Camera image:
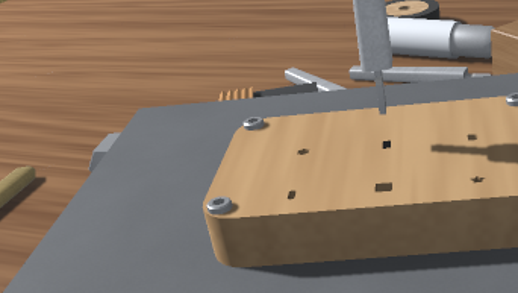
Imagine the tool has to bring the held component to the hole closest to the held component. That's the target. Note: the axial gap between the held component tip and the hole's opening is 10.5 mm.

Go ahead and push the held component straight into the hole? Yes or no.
Yes. It's lined up and straight, so push it straight in.
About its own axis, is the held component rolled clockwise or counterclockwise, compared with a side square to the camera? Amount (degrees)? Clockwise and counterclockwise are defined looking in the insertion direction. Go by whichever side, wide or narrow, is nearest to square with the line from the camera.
Hard to tell from this view: somewhere between 30° clockwise and 17° counterclockwise. I'd look again from closer, or from another side.
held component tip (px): (383, 111)
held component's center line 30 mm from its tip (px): (369, 6)
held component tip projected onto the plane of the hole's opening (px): (387, 144)
